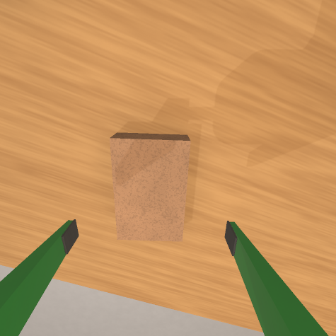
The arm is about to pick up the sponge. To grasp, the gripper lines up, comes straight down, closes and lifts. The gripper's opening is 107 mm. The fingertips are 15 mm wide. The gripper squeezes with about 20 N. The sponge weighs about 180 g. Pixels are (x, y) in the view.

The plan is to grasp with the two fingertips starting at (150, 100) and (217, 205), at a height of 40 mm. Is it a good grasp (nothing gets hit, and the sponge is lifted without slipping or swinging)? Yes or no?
No
